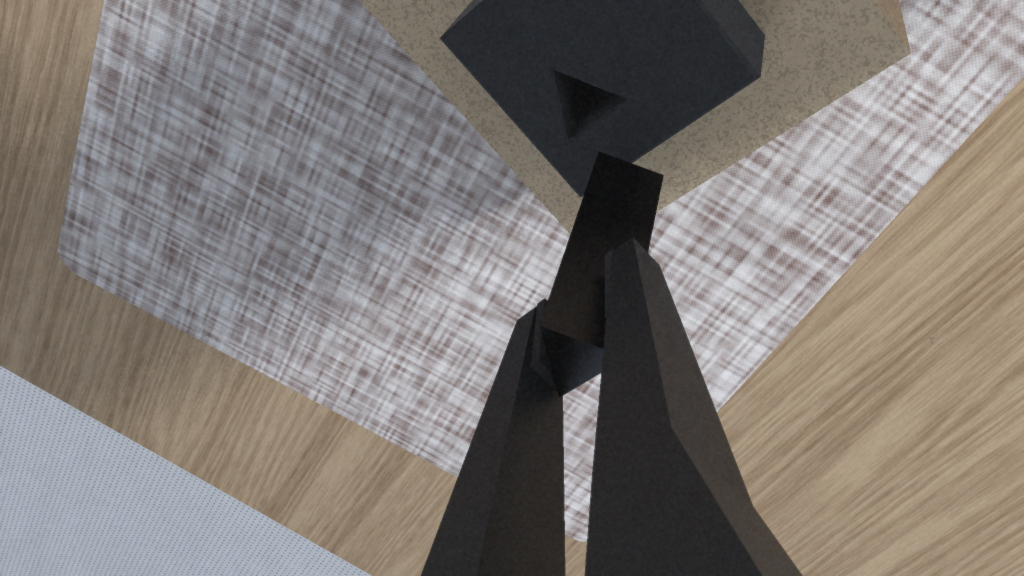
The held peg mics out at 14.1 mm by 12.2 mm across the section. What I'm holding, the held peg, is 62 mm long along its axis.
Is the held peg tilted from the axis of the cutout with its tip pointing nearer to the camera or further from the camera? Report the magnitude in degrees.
further, 2 degrees

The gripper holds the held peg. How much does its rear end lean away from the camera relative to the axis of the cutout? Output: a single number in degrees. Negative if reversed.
-2

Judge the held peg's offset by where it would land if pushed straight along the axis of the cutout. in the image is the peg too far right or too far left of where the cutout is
too far right

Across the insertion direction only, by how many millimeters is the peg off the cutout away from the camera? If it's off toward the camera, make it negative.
+9.1 mm

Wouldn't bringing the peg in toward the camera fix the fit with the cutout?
Yes

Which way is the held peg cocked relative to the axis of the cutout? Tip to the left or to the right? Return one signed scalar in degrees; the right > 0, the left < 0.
-1

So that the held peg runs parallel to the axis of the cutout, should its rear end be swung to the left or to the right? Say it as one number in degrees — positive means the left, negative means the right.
1

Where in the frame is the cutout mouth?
x=581, y=104

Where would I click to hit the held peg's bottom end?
x=624, y=179

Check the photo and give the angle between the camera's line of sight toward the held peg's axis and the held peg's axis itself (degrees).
28 degrees

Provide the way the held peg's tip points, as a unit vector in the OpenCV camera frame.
[0.22, -0.54, 0.81]

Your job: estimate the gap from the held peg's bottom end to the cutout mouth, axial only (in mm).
6.6 mm

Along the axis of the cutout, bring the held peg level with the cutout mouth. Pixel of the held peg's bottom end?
x=629, y=164

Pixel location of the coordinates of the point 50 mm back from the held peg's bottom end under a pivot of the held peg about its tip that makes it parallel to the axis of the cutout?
x=577, y=322

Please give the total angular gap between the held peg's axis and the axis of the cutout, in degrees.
2 degrees
